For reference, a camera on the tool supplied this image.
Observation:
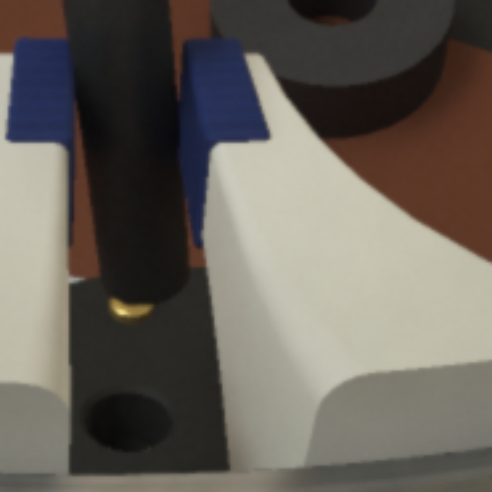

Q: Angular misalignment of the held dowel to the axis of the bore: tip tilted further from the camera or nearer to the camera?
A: further
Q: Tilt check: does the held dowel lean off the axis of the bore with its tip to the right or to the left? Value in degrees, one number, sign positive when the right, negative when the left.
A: +7
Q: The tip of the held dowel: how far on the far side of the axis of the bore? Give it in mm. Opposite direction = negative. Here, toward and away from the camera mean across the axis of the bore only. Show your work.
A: Tip at (145, 273), bore at (128, 417)
Gap along the axis ≈ 21.4 mm
Pushed straight in, it lands at (132, 420)
Its miss has a component of 3.0 px nearer to the camera
Scale that way ≈ 6.31 px/mm
Offset = 3.0 / 6.31 = 0.5 mm
Answer: -0.5
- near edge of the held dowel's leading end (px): (143, 306)
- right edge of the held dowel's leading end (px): (189, 272)
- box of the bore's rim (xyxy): [85, 388, 171, 448]
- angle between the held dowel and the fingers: 83°
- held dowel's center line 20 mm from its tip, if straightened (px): (157, 100)
